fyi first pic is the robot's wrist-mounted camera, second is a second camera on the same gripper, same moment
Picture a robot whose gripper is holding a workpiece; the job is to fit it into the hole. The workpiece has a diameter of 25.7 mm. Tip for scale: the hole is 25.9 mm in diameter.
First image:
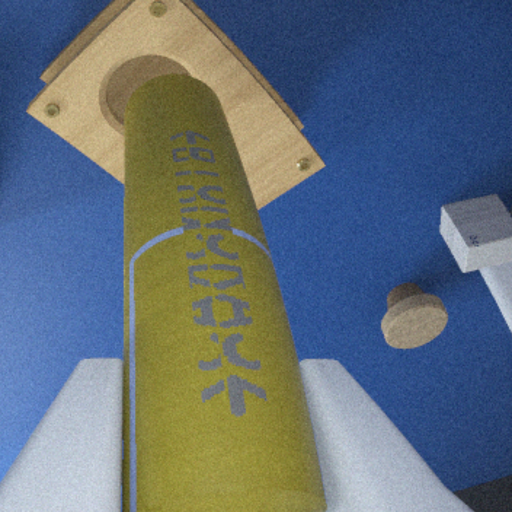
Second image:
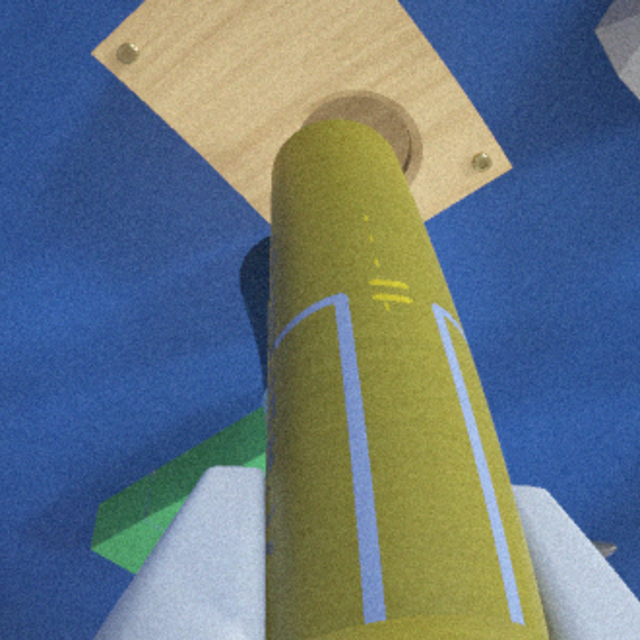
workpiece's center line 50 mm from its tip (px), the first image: [193, 237]
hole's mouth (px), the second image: [355, 153]
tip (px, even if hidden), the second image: [335, 174]

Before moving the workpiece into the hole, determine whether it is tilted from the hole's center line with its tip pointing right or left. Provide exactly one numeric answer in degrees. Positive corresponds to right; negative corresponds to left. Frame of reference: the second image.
1
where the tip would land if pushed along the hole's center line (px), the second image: [330, 153]
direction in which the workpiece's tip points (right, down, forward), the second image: [0.02, -0.76, 0.66]
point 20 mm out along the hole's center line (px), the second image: [366, 191]
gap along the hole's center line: 12 mm
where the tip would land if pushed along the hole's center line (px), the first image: [170, 97]
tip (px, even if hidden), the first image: [173, 115]
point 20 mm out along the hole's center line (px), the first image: [154, 131]

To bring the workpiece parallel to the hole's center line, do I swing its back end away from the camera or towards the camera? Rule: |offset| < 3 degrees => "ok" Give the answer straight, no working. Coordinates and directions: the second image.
ok
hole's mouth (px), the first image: [151, 98]
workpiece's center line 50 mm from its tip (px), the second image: [361, 318]
